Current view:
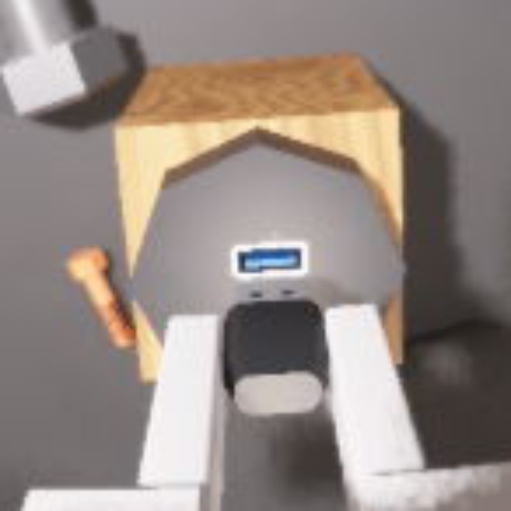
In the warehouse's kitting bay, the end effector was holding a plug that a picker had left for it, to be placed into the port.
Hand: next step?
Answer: It's lined up and straight, so slide it straight in.
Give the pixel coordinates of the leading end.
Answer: [271, 292]
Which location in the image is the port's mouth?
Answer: [270, 259]
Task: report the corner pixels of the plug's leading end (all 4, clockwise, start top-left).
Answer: [235, 282], [306, 278], [307, 302], [237, 306]
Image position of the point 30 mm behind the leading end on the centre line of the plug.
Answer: [276, 376]
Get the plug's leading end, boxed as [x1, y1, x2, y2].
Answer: [235, 278, 307, 306]
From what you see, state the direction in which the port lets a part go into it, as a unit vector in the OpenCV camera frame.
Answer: [0.03, -0.17, 0.98]
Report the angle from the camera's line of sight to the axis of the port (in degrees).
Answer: 22 deg
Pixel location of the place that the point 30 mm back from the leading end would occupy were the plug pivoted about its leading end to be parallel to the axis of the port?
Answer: [276, 376]
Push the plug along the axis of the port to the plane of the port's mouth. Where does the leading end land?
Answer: [269, 260]
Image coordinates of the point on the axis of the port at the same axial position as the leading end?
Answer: [272, 292]
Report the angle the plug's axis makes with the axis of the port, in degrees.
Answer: 0 deg
